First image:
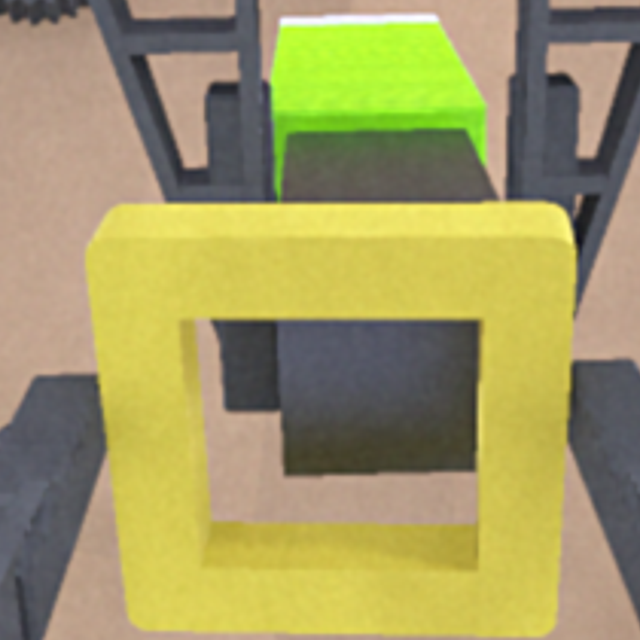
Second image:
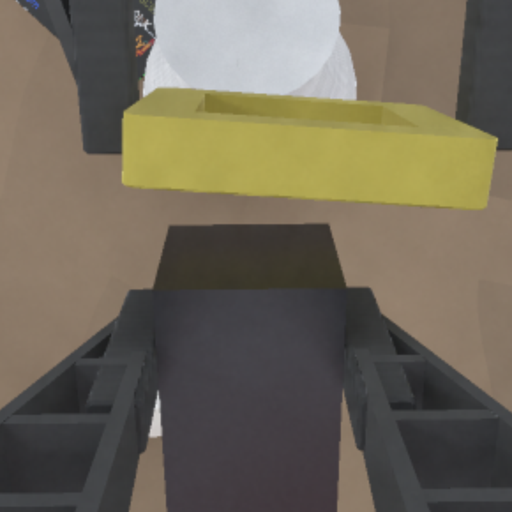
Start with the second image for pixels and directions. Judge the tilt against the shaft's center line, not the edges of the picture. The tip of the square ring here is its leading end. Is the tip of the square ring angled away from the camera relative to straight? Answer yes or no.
no
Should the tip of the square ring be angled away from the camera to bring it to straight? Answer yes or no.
yes
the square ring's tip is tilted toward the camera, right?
yes
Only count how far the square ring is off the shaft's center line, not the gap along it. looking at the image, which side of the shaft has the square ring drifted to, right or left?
right
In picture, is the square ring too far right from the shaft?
Yes
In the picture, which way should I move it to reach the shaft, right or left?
left
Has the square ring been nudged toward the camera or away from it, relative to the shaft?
Toward it
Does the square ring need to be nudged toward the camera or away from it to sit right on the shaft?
Away from it
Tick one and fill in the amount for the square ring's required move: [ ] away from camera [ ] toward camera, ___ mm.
Away from camera, 1 mm
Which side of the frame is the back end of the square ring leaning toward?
Right
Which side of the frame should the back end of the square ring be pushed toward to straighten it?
Left
